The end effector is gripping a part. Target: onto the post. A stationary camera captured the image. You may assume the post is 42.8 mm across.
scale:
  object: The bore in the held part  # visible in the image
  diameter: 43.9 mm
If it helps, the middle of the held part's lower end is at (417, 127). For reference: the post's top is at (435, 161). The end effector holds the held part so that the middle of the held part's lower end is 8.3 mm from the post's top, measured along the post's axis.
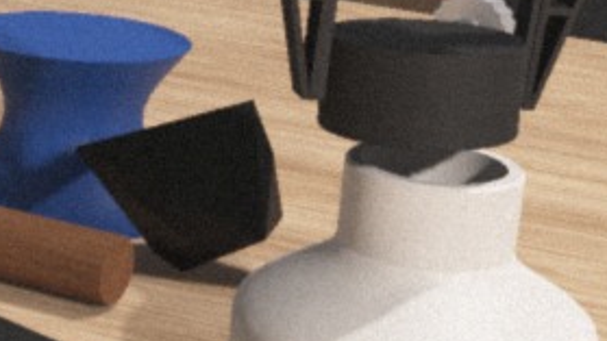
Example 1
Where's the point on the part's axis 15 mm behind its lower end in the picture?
(421, 64)
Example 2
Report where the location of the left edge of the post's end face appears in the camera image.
(348, 151)
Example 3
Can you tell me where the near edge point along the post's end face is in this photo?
(432, 185)
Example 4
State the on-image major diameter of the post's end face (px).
174
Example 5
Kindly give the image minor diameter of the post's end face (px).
46
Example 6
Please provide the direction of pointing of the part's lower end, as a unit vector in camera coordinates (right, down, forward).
[-0.06, 0.96, 0.26]
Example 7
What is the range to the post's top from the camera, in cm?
41.8 cm
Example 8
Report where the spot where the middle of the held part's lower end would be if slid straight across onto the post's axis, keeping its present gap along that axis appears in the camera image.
(439, 128)
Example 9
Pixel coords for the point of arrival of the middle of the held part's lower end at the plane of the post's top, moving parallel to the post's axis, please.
(413, 161)
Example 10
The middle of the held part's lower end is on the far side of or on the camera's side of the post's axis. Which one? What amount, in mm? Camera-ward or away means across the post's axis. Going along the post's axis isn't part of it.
2 mm to the camera's side
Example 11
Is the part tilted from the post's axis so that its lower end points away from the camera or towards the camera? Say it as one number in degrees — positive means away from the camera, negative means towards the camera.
-1
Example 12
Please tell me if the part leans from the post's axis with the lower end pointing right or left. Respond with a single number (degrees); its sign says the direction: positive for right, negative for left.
+3
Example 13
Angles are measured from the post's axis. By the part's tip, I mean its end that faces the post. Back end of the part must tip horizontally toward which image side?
Right
